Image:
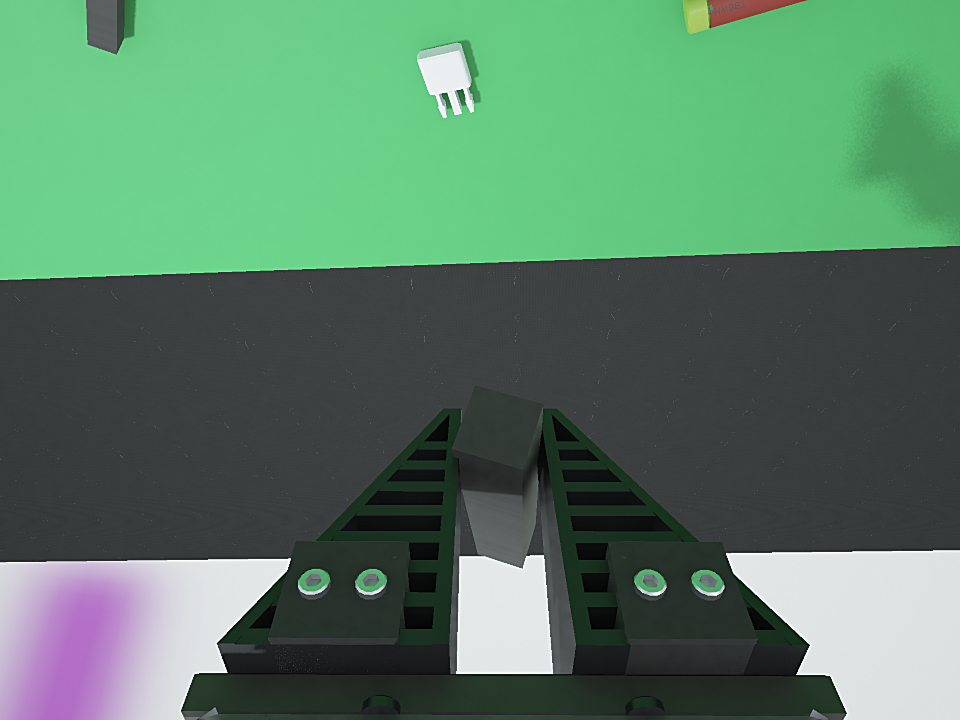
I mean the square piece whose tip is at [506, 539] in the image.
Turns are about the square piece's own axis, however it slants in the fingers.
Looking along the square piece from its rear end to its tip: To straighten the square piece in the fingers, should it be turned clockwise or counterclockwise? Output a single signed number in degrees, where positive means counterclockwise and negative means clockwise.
18

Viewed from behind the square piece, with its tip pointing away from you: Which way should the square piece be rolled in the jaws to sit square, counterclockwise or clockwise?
counterclockwise

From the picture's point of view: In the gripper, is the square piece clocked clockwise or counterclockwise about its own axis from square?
clockwise

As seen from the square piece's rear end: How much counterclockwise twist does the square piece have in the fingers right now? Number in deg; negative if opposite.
-18
